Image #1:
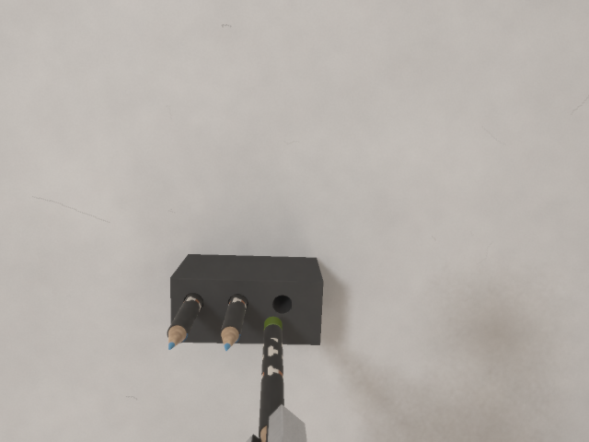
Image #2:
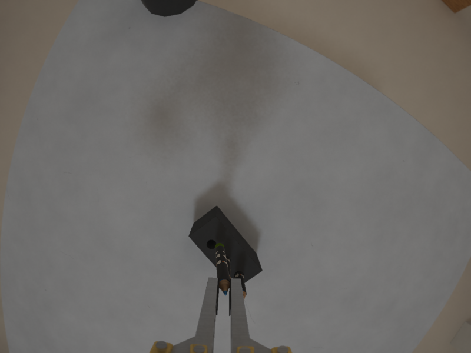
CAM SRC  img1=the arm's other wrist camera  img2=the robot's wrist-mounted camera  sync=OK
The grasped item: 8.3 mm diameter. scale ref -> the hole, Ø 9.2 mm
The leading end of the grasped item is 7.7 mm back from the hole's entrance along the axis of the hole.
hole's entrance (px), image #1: [282, 304]
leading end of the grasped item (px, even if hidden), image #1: [273, 323]
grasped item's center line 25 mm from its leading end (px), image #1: [272, 352]
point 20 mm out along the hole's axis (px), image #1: [282, 321]
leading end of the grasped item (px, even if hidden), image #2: [219, 246]
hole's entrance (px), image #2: [211, 244]
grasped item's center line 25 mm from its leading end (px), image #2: [220, 257]
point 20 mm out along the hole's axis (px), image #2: [210, 253]
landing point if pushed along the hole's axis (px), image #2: [219, 243]
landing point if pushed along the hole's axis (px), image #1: [273, 317]
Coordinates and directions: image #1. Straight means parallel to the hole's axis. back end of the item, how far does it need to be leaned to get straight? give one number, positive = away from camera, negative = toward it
-4°
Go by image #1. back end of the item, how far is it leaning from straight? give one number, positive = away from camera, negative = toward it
+4°
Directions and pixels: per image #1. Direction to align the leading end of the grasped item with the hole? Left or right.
right
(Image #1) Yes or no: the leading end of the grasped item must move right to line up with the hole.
yes
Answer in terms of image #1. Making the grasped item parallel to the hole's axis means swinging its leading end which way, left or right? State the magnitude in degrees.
1° right
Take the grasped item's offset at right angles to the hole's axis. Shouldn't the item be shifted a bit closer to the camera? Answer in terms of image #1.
Yes
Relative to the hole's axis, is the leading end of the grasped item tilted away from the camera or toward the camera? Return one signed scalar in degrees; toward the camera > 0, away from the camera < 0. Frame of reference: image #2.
-3
